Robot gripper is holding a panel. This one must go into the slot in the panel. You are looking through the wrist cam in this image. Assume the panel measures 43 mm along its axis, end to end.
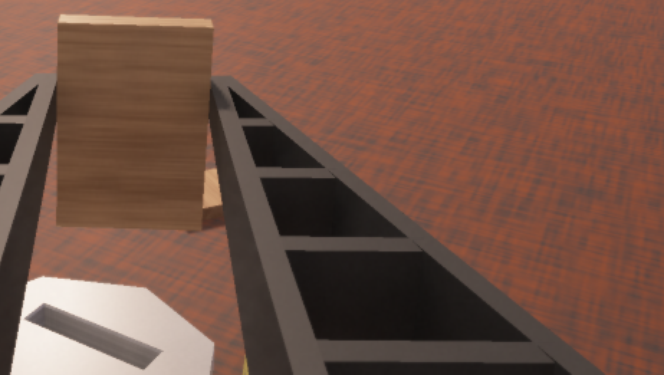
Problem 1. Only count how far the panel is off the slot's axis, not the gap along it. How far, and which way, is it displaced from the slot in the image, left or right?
7.7 mm right
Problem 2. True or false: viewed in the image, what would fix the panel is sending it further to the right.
False
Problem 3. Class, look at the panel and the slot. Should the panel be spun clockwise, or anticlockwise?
clockwise
